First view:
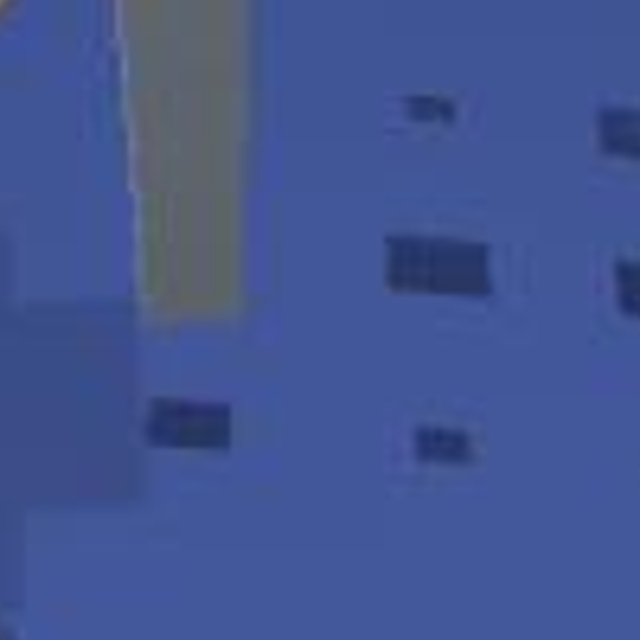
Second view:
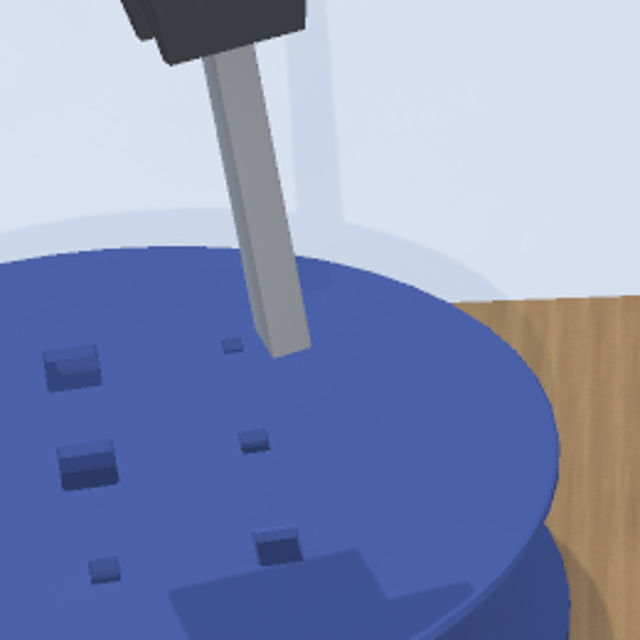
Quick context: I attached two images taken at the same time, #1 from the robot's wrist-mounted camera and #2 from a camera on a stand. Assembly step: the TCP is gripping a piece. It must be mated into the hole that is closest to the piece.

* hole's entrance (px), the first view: (189, 423)
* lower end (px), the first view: (189, 297)
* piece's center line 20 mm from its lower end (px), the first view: (184, 130)
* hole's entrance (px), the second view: (278, 545)
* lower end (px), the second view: (283, 337)
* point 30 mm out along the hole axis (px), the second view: (255, 332)
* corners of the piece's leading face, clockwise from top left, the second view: (254, 328), (293, 316), (312, 346), (273, 358)
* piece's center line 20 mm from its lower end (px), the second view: (255, 193)
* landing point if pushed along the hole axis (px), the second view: (304, 542)
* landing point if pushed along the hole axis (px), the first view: (185, 452)
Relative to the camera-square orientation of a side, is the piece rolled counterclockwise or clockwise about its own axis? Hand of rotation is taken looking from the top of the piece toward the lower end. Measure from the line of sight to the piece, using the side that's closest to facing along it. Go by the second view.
counterclockwise
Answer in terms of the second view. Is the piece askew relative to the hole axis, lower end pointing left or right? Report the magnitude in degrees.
right, 4.4 degrees
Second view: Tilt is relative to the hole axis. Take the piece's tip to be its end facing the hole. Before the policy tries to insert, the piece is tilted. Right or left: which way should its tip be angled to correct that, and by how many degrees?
Left, 4.4 degrees
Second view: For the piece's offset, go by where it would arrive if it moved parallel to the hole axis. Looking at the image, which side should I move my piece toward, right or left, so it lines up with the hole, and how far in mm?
Left, 3.3 mm
